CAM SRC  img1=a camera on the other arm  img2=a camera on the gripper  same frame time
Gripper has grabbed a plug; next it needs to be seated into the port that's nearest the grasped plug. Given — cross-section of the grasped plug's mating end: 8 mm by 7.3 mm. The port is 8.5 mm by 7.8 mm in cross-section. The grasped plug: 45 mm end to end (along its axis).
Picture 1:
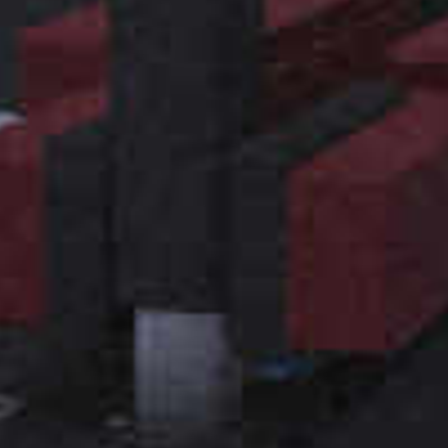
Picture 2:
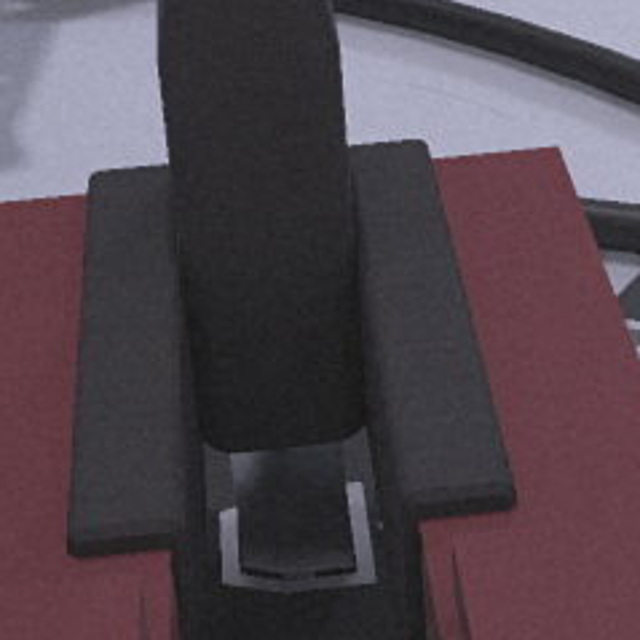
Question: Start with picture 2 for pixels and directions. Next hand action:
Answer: It's lined up and straight, so slide it straight in.
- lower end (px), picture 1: (192, 428)
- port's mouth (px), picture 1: (192, 429)
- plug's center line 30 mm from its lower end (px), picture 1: (188, 88)
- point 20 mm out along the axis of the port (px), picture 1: (190, 206)
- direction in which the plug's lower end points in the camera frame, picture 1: [0.00, 0.96, 0.29]
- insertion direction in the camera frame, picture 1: [0.00, 0.96, 0.29]
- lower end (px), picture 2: (294, 537)
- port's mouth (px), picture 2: (295, 539)
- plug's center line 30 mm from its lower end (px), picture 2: (257, 148)
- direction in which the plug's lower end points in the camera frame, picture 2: [0.06, 0.91, 0.41]
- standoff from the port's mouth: 0 mm
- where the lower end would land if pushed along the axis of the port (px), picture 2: (295, 538)
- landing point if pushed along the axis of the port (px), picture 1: (192, 429)

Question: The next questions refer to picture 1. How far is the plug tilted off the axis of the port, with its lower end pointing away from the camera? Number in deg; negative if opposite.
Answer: 0
